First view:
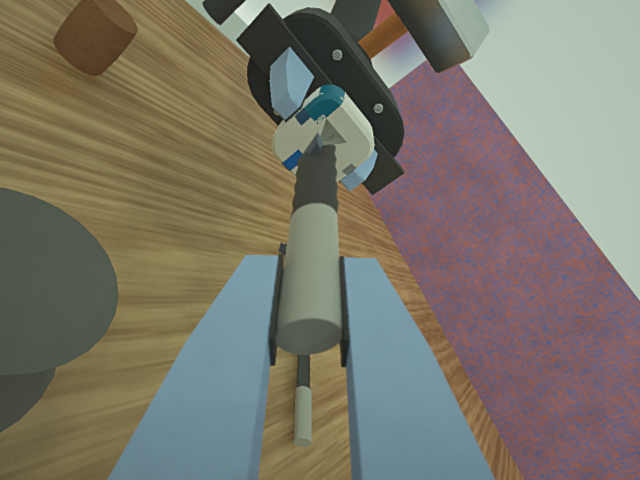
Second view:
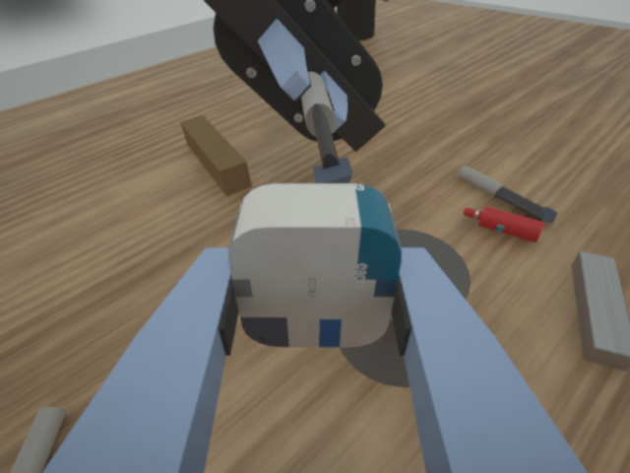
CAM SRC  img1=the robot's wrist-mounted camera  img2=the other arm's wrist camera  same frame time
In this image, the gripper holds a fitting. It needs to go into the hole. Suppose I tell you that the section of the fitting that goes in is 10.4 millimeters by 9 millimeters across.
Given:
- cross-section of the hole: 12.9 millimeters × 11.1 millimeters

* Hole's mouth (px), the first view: [329, 136]
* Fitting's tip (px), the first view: [316, 147]
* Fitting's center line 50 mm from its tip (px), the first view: [313, 231]
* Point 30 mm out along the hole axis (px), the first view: [325, 167]
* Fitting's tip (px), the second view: [337, 188]
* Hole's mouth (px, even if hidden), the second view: [321, 227]
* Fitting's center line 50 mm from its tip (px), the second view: [319, 116]
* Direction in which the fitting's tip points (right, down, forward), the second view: [0.09, 0.64, -0.76]
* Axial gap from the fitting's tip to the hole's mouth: 18.4 mm
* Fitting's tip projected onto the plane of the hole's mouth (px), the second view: [340, 231]
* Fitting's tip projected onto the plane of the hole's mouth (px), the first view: [320, 130]
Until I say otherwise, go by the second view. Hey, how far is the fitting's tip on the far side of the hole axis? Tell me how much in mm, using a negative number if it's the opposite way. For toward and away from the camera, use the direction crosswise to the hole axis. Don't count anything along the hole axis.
1.6
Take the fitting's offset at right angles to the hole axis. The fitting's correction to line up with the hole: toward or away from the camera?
Toward
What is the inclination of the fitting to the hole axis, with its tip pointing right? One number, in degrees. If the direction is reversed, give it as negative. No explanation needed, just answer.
5
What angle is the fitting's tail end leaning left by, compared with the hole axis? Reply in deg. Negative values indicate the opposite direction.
5
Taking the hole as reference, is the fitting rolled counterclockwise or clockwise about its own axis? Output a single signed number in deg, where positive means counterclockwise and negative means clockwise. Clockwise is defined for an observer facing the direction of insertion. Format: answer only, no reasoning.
-16
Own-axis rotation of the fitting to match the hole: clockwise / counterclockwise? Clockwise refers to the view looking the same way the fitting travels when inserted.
Counterclockwise
